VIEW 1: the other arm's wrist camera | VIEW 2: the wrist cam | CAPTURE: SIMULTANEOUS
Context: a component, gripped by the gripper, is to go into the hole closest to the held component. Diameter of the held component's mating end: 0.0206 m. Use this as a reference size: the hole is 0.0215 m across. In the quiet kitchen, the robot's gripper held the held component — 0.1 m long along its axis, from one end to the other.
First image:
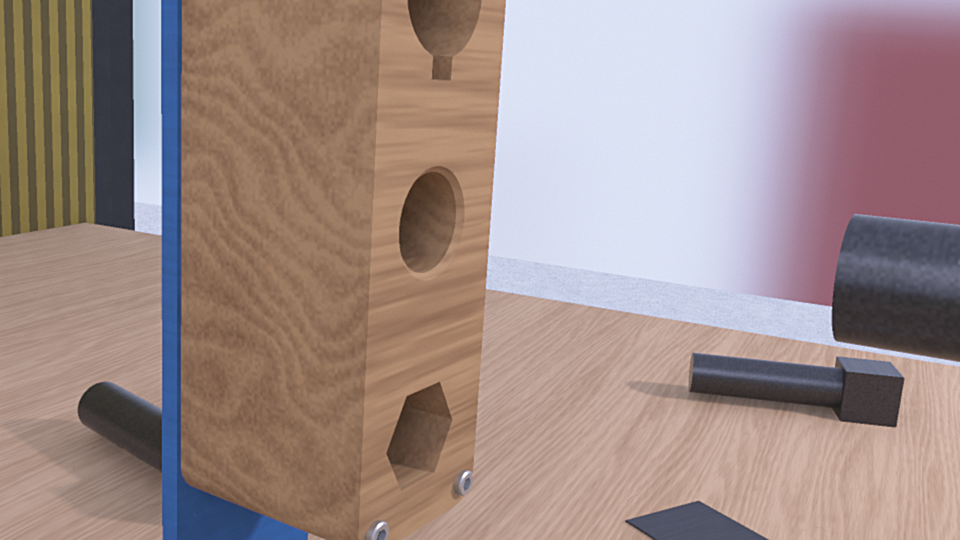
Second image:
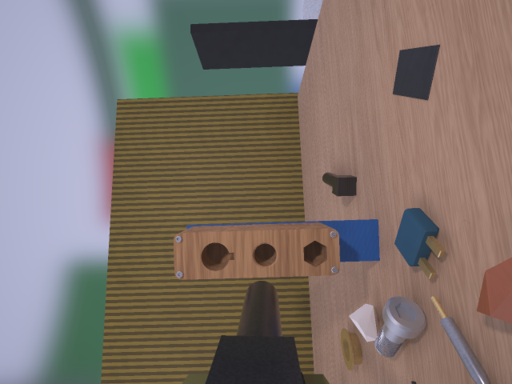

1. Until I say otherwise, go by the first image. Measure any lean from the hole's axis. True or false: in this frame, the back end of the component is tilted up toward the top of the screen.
True
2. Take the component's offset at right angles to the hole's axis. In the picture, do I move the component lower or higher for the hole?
Move it lower in the picture.
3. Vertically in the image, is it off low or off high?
High
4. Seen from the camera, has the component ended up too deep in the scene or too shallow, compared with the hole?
Too shallow
